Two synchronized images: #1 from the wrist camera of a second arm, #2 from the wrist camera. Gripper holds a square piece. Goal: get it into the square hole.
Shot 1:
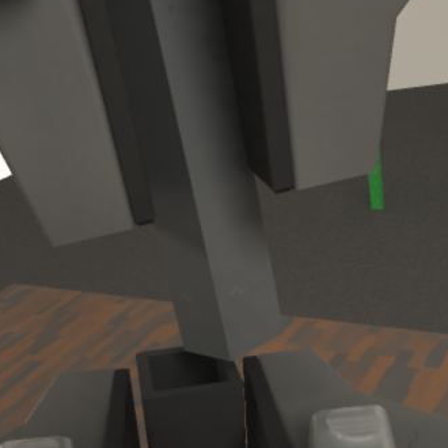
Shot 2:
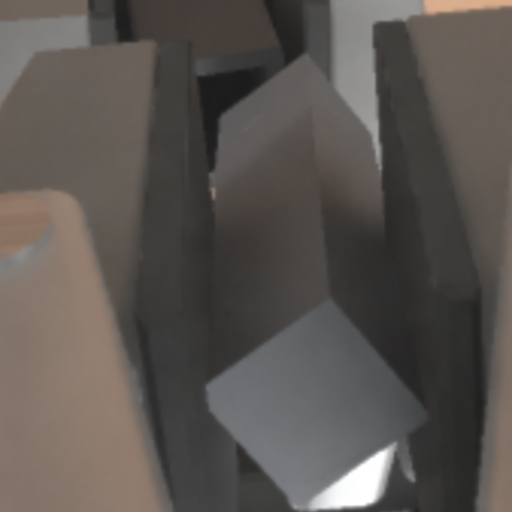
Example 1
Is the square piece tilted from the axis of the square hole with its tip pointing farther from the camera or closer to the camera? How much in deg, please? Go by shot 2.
Farther, 9°

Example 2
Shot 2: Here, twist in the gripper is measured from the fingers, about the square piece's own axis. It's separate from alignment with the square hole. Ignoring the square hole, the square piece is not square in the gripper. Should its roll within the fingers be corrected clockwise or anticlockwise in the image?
Clockwise

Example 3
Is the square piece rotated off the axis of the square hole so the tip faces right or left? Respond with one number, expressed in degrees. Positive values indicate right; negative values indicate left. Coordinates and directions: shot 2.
6

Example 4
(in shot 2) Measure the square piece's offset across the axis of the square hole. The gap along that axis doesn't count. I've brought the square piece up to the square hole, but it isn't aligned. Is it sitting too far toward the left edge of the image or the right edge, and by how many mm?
The right edge, 5 mm

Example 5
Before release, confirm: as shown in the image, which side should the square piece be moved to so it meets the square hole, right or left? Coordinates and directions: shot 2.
Left

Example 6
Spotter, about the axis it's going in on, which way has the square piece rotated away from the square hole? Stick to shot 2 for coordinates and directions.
Counterclockwise

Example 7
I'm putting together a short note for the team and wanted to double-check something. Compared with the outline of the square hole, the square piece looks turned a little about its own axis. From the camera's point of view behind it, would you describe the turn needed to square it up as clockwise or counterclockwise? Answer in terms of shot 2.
Clockwise
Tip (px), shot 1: (233,341)
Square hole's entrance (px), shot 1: (186,367)
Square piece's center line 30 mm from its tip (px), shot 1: (163,24)
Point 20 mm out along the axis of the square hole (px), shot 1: (168,173)
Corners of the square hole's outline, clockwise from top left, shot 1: (147,356), (215,346), (229,380), (153,391)
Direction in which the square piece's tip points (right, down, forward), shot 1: [0.23, 0.91, 0.34]
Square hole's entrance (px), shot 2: (219,122)
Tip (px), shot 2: (296,124)
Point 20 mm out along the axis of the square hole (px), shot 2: (259,283)
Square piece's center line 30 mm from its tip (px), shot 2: (310,343)
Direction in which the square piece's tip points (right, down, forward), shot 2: [-0.02, -0.27, 0.96]
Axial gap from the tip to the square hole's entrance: 0.2 cm
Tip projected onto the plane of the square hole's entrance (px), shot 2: (290,110)
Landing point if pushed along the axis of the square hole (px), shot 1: (234,361)

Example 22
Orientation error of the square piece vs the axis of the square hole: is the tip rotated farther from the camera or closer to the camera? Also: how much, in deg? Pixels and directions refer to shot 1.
Closer, 7°

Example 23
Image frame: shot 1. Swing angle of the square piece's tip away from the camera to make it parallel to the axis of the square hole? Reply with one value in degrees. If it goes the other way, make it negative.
7
